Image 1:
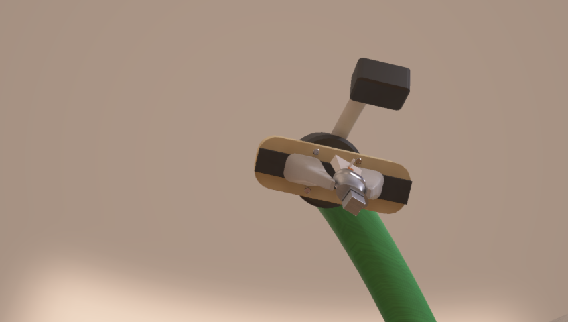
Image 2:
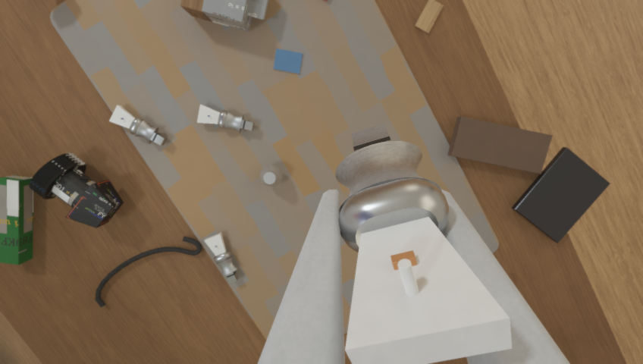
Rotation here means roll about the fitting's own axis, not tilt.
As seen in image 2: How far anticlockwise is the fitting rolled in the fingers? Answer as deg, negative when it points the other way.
19
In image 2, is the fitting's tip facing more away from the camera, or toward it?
Away
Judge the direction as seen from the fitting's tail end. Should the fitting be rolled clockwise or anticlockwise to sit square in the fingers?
Clockwise
